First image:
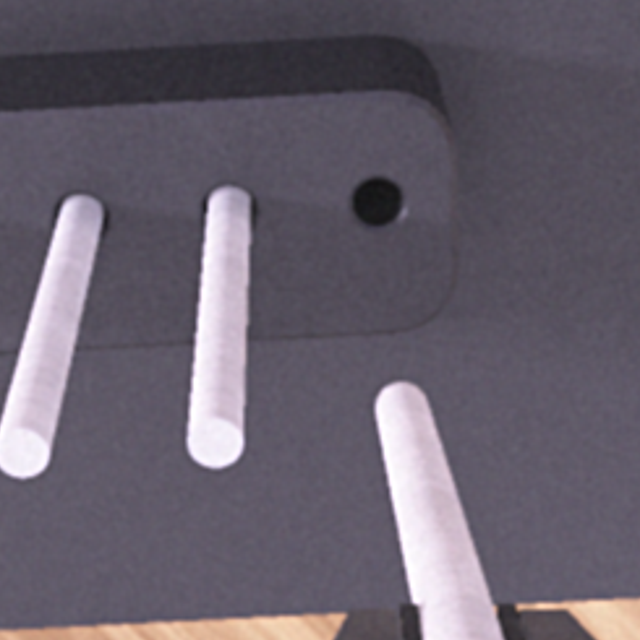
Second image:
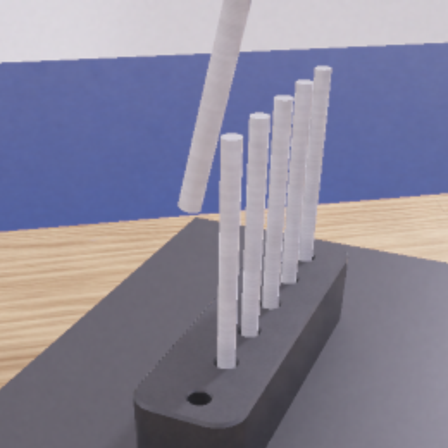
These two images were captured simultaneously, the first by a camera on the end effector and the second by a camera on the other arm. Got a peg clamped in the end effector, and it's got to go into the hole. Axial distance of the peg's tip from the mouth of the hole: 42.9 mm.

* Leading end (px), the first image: (401, 407)
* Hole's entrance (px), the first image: (378, 204)
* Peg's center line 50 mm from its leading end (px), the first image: (449, 593)
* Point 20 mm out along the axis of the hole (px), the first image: (388, 278)
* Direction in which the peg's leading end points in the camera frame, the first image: [0.01, -0.23, 0.97]
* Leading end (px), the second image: (189, 206)
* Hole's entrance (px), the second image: (199, 397)
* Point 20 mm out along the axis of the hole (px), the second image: (199, 317)
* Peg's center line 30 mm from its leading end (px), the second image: (229, 34)
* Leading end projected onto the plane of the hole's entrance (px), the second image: (191, 394)
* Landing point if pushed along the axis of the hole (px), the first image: (376, 223)
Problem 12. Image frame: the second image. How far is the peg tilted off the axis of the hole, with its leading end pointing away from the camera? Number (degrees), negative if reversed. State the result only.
6.2
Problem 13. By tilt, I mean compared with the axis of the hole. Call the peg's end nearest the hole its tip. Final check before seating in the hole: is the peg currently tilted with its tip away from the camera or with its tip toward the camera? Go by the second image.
It is tilted with its tip 6.2° away from the camera.
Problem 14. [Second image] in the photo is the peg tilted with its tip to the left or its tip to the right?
left
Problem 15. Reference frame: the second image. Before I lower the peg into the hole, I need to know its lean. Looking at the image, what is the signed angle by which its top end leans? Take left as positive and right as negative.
-12.6°
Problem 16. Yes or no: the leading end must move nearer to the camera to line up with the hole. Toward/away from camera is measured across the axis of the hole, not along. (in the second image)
Yes
